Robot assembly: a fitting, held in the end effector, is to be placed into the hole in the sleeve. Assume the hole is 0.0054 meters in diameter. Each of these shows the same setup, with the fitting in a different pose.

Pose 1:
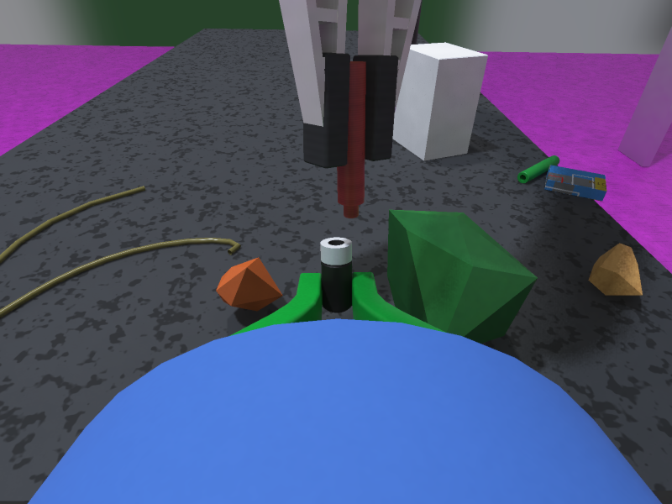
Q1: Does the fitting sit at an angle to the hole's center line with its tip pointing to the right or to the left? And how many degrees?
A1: 0°
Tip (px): (351, 215)
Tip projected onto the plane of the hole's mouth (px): (351, 244)
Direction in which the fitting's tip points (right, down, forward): [0.02, 0.88, 0.47]

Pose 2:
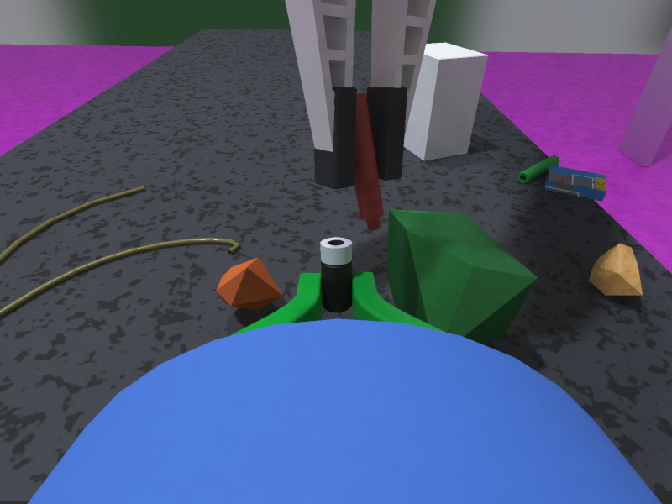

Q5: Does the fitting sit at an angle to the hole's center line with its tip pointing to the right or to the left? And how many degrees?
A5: 10° right
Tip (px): (374, 227)
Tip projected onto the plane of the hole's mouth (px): (374, 232)
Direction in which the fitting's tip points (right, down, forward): [0.20, 0.85, 0.48]

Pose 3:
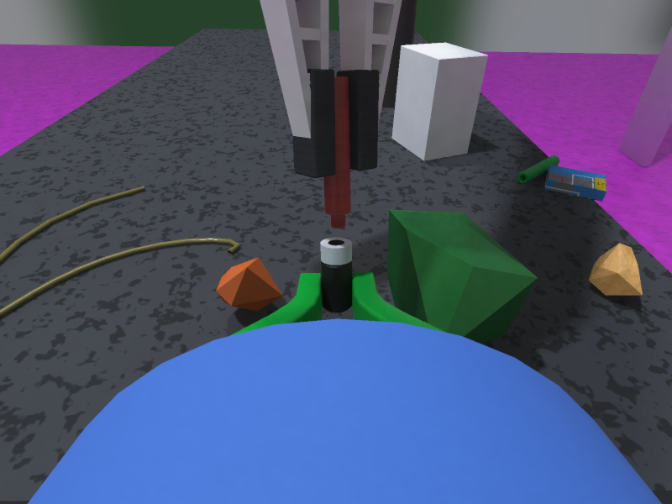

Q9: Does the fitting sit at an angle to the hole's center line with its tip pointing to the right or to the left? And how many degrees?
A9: 1° right
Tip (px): (338, 226)
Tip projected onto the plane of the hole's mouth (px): (338, 243)
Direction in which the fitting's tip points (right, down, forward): [0.03, 0.94, 0.35]

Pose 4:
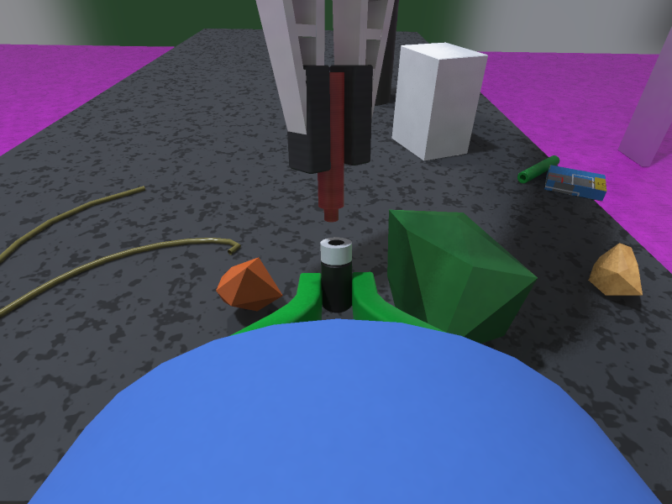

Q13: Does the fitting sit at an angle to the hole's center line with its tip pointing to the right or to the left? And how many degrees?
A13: 0°
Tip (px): (331, 219)
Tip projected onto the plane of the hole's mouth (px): (331, 240)
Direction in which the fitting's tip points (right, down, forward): [0.01, 0.91, 0.41]

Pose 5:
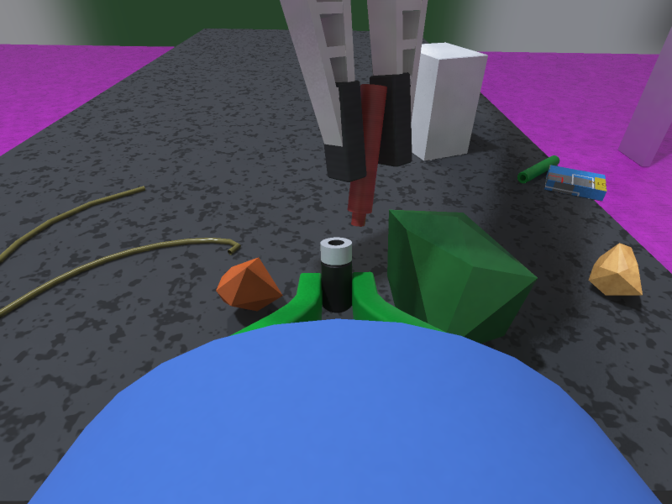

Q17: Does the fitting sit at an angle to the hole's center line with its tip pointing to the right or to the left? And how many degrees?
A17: 6° left
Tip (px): (358, 224)
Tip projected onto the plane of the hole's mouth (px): (357, 235)
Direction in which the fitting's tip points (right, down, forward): [-0.10, 0.95, 0.29]

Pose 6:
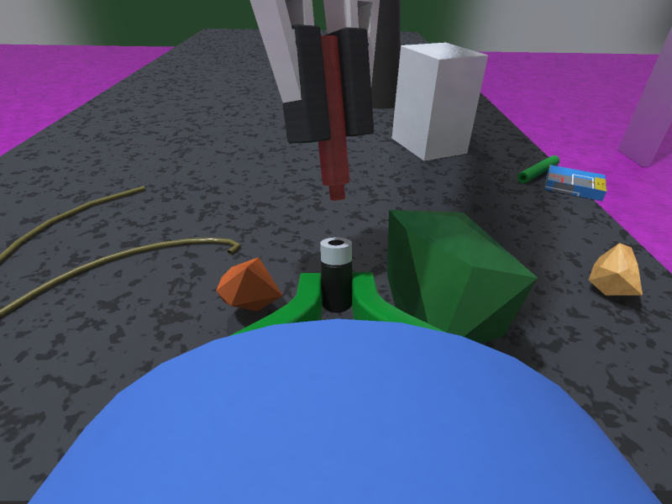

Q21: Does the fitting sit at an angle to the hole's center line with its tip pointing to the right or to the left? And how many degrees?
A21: 5° right
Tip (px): (337, 199)
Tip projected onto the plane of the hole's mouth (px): (338, 247)
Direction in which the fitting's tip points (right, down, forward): [0.10, 0.95, 0.31]

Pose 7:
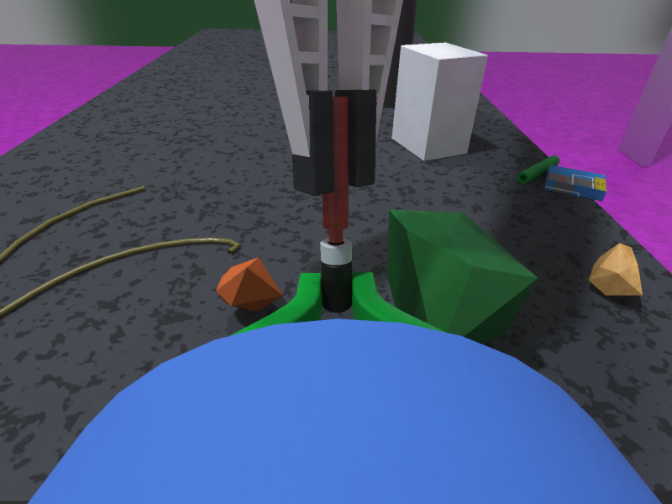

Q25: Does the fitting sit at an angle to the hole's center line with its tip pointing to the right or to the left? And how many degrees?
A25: 0°
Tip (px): (336, 240)
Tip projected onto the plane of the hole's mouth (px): (336, 242)
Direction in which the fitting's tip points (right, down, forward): [0.02, 0.93, 0.37]

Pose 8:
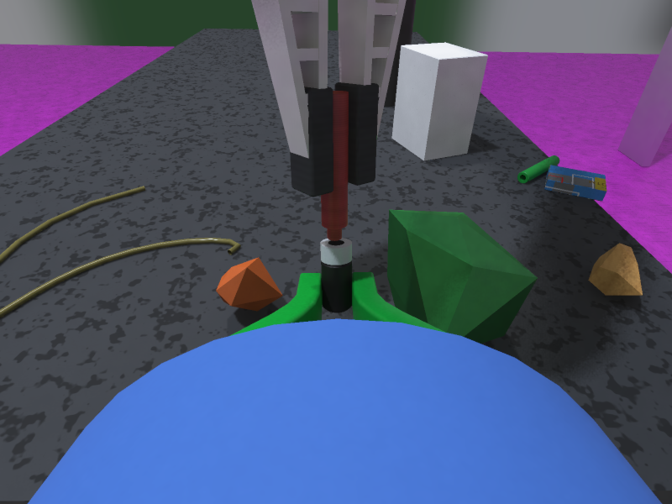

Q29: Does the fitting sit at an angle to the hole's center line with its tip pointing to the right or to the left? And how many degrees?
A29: 1° left
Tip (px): (334, 237)
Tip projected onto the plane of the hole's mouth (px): (334, 244)
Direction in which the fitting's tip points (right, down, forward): [0.00, 0.89, 0.45]
